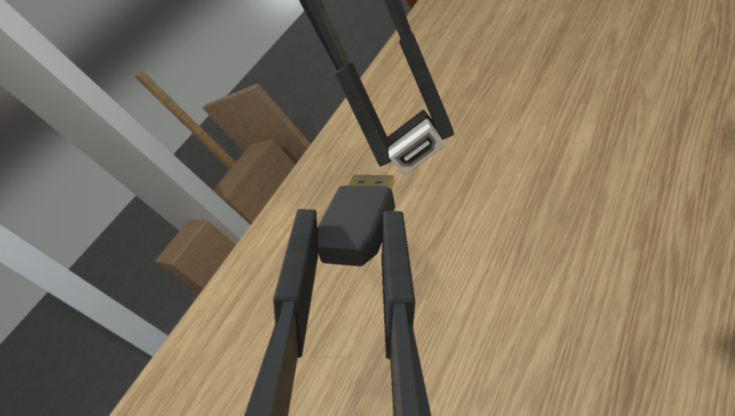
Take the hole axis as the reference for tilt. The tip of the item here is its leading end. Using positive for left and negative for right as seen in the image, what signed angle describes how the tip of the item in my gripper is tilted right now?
-18°

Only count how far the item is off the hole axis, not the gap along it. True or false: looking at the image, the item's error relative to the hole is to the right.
False

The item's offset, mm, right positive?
-16.3 mm

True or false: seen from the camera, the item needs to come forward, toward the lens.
False

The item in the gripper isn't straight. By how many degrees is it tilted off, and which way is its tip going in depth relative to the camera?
11°, tip toward the camera

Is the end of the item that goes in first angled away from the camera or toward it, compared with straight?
toward

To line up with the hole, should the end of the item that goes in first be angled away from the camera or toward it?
away

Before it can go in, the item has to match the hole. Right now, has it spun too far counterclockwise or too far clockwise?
clockwise

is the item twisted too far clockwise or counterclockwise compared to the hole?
clockwise
